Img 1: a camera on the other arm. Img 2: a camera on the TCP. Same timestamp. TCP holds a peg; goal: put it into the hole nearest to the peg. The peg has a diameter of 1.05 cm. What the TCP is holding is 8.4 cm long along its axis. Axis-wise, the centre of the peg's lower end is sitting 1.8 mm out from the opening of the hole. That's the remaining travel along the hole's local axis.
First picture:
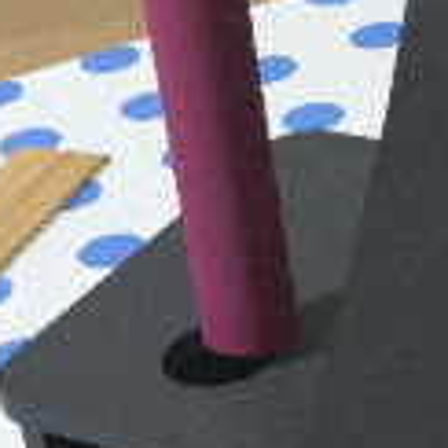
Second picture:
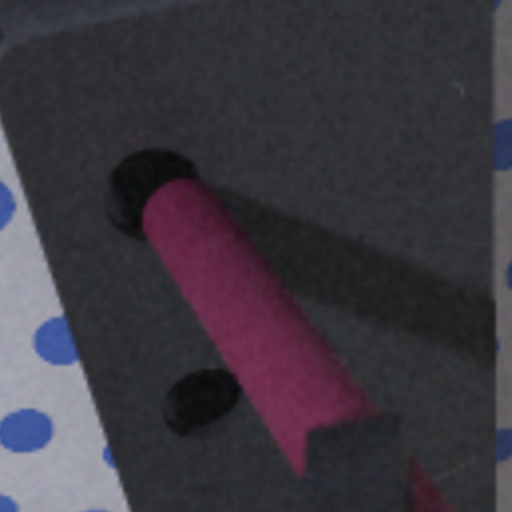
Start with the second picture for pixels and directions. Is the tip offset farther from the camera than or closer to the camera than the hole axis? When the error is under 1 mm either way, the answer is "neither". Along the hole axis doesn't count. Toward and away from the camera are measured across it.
farther

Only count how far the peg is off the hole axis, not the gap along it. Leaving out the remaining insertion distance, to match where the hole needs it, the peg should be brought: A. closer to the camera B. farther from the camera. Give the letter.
A

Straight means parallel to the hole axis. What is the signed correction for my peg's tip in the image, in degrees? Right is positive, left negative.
5°

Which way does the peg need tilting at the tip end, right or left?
Right

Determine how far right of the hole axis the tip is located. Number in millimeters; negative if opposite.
2.0

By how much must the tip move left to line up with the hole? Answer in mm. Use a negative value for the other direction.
2.0
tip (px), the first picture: [252, 332]
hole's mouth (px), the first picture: [220, 353]
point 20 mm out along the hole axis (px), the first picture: [182, 194]
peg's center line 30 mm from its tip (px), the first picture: [208, 76]
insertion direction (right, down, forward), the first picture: [0.06, 0.79, 0.61]
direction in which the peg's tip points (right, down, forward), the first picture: [0.03, 0.83, 0.55]
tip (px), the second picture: [182, 217]
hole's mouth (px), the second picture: [155, 196]
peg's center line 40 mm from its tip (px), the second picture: [302, 389]
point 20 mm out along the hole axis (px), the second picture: [193, 278]
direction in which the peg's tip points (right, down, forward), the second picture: [-0.44, -0.63, 0.64]
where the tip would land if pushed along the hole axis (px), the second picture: [179, 210]
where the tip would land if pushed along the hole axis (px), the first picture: [255, 345]

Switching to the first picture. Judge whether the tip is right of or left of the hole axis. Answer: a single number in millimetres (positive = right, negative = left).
3.8
